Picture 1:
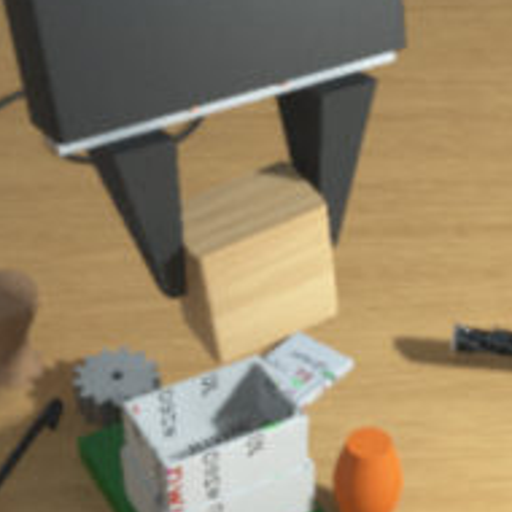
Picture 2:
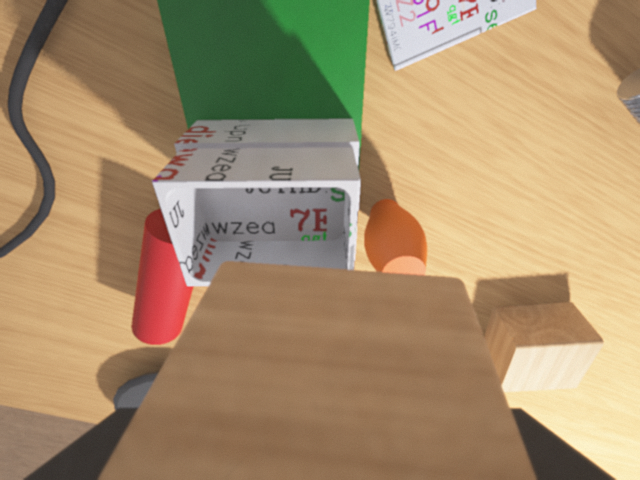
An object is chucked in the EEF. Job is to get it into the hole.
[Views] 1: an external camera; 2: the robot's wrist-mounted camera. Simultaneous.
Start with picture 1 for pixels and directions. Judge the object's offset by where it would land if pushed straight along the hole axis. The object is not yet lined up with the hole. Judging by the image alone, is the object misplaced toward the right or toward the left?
Toward the right
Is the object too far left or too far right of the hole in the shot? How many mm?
Right, 19.4 mm
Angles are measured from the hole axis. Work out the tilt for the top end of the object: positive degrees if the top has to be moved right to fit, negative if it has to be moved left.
+6°
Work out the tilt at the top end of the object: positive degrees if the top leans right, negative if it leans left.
-6°
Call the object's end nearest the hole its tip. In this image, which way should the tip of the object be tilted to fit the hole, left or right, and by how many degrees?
Left, 6 degrees
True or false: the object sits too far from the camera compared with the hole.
True
